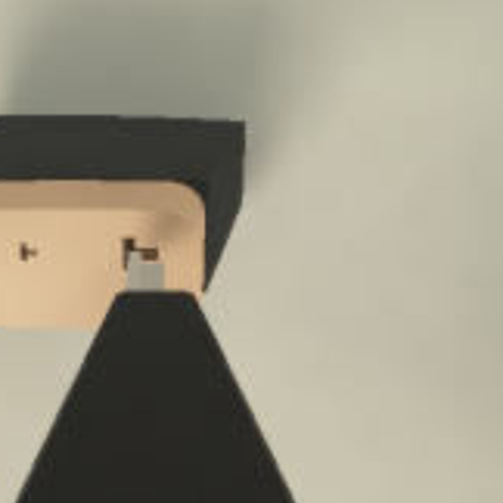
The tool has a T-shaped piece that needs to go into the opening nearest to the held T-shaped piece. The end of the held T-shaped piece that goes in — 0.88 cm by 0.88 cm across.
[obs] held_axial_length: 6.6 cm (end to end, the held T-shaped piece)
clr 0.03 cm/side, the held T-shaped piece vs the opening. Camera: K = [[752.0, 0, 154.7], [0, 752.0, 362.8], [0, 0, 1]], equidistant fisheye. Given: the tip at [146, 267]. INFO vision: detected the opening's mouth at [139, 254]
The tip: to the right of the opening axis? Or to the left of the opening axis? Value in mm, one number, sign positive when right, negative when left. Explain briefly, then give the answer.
Tip at [146, 267], opening at [139, 254]
Gap along the axis ≈ 9.8 mm
Pushed straight in, it lands at [149, 254]
Its miss has a component of 9.6 px right
Scale that way ≈ 3.77 px/mm
Offset = 9.6 / 3.77 = 2.5 mm
So: 2.5
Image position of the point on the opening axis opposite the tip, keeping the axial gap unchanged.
[136, 267]
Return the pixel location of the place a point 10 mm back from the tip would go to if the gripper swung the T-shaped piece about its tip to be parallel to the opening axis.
[143, 282]
